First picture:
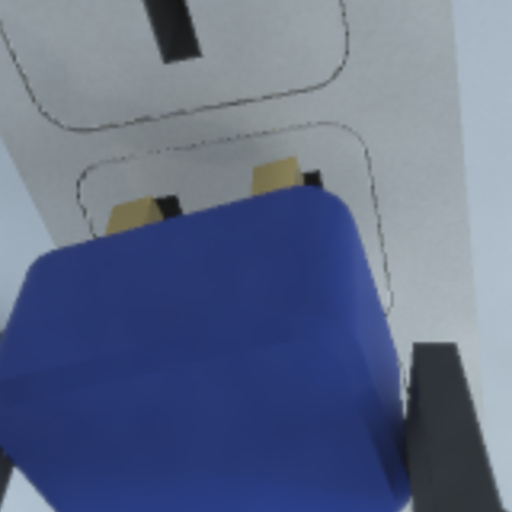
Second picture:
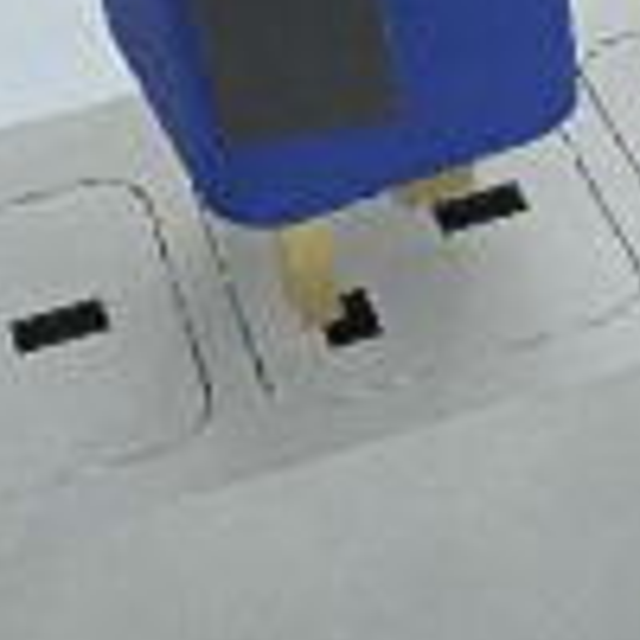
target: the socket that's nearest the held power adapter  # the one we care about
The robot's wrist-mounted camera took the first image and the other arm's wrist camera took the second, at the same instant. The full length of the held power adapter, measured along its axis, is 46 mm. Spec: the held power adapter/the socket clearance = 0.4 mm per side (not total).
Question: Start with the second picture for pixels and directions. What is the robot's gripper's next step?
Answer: Turn the held power adapter 6° clockwise, as seen from its rear end. Shift the held power adapter 4.3 mm right and 1.2 mm away from the camera. Then push it straight in.
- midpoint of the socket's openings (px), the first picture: (242, 252)
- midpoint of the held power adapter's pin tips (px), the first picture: (231, 243)
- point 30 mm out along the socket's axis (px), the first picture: (229, 383)
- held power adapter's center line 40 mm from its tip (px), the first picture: (207, 436)
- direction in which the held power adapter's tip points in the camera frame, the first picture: [0.00, -0.72, 0.69]
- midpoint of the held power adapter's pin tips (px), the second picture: (364, 215)
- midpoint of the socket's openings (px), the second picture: (409, 226)
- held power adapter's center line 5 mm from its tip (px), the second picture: (358, 177)
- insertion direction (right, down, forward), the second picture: [0.08, 0.80, 0.59]
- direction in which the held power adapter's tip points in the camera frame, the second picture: [0.08, 0.80, 0.59]
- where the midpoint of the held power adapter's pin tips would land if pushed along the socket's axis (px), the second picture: (369, 241)
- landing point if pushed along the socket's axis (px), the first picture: (232, 230)
